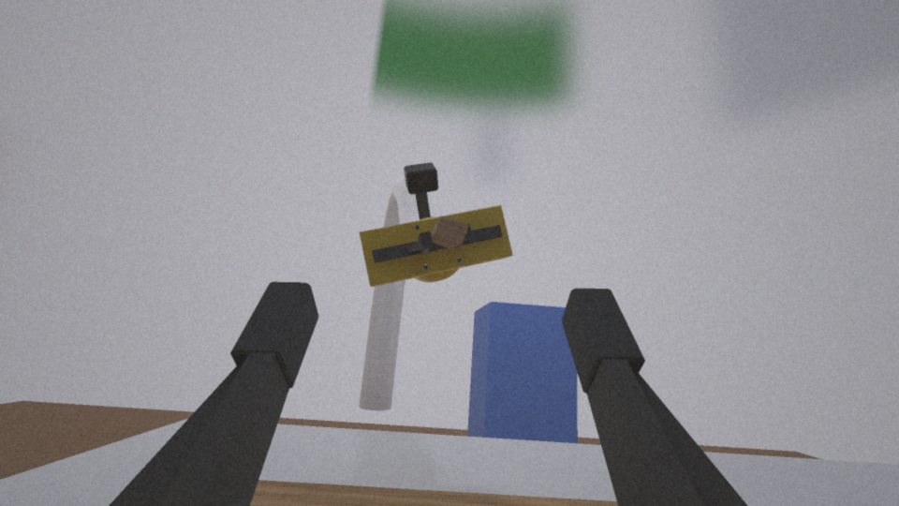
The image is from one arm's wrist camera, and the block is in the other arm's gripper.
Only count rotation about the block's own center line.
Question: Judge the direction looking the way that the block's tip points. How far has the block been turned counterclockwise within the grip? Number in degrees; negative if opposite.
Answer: 31

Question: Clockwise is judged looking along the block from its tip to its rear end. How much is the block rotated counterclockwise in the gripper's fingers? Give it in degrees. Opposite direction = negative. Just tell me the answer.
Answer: -31
